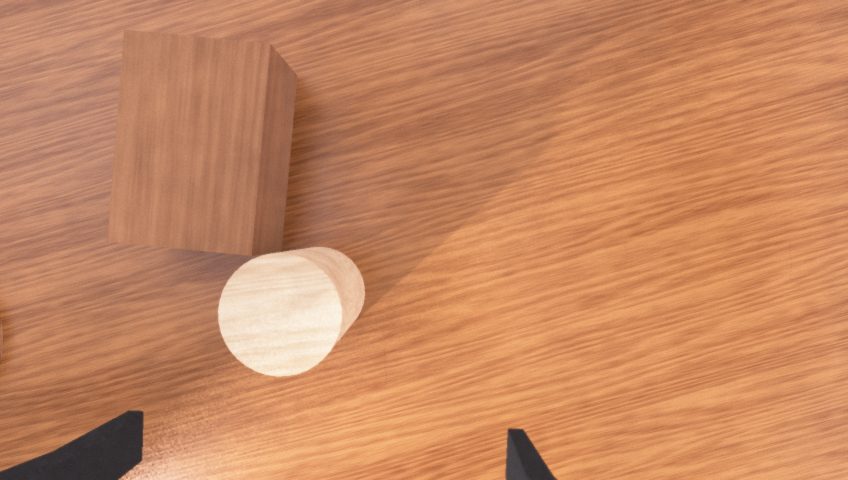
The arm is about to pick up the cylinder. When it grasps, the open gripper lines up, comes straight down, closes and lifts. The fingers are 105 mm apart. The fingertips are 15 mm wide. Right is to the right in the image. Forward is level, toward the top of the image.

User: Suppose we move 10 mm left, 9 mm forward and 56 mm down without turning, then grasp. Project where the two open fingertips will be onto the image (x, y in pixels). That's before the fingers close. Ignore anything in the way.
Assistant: [211, 349] and [458, 360]

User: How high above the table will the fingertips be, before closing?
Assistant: 21 mm

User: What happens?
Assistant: A finger catches its edge, and pushes it aside.

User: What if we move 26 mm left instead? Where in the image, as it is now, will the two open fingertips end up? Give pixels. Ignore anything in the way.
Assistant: [52, 436] and [414, 453]

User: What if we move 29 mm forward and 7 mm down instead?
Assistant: [157, 330] and [502, 346]

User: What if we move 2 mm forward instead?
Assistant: [142, 430] and [506, 447]
